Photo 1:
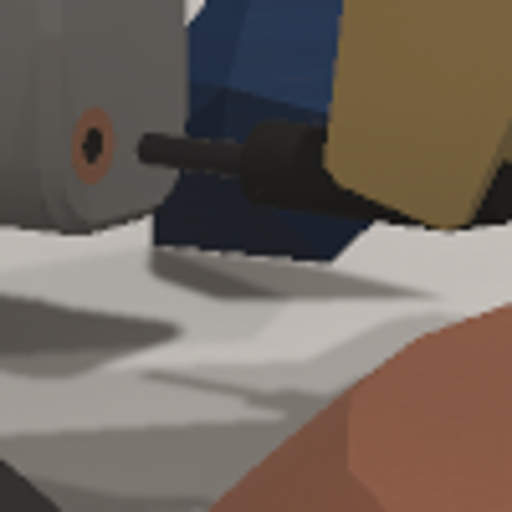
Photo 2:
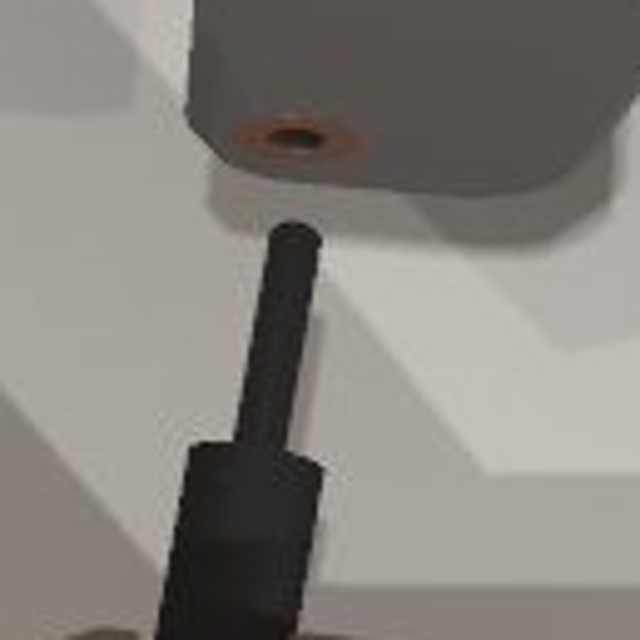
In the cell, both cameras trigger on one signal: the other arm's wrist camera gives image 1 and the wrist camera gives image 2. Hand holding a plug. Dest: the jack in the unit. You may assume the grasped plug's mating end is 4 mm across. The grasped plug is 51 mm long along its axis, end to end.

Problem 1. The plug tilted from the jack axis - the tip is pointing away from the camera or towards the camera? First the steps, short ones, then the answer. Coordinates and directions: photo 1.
If it were straight, the plug would be seen about 58° from end-on
It's seen about 52° from end-on
Its back end leans 58 - 52 = 6° towards the camera, so its tip points away from the camera
So: away
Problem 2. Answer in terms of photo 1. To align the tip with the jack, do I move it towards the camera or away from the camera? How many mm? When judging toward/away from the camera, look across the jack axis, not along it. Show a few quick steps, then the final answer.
Photo 1: tip at [143, 148], jack at [92, 145]
Photo 2: tip at [297, 227], jack at [296, 138]
Let g be the gap along the axis, d the offset away from photo 1's camera, and s the offset downward in photo 1
s ≈ -0.3 mm
In photo 1 it looks 6.1 mm out along the axis: 0.83 g + 0.55 d = 6.1
In photo 2 it looks 0.6 mm across the axis (right is positive): 0.96 d - 0.27 s = 0.6
Solving: g = 7.0 mm, d = 0.5 mm
So: towards, 0.5 mm
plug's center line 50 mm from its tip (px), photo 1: [502, 192]
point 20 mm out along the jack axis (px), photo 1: [233, 160]
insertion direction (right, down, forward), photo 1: [-0.85, -0.14, 0.52]
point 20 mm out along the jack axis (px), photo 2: [276, 397]
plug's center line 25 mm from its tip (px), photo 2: [240, 553]
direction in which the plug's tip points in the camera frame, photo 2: [0.18, -0.97, 0.14]
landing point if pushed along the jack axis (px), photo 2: [304, 138]
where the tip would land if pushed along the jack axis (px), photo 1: [95, 143]
